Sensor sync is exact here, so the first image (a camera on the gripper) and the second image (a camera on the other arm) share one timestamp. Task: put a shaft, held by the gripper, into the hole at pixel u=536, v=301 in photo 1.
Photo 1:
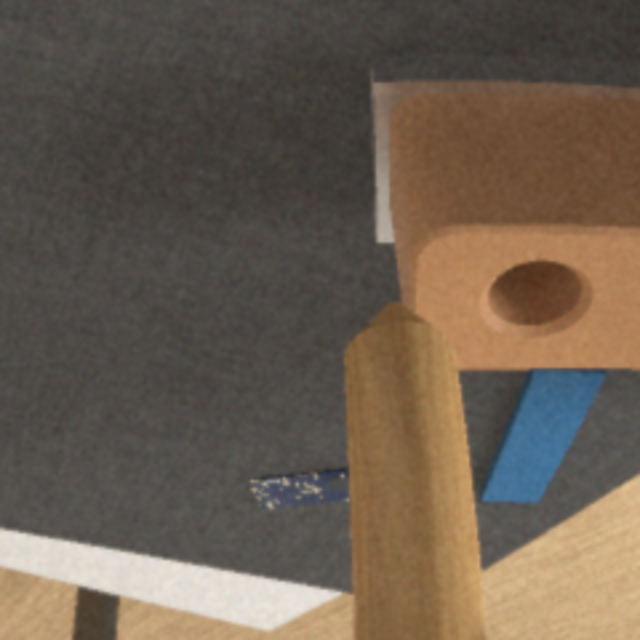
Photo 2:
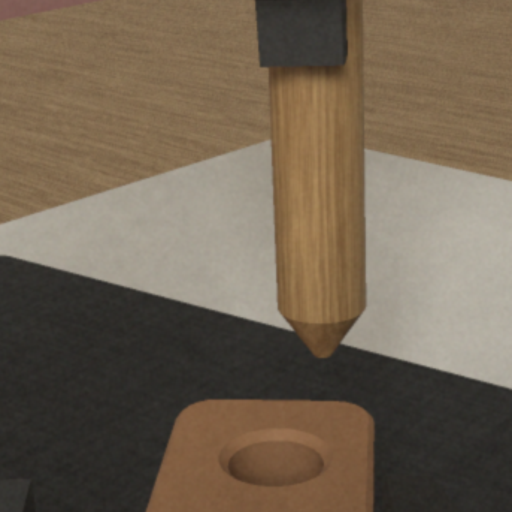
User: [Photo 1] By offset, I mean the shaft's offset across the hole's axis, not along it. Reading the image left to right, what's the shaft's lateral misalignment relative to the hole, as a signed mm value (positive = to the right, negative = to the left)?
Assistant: -28.2 mm
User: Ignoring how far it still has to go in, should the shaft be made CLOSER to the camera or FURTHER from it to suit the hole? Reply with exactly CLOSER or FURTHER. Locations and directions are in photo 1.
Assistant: FURTHER
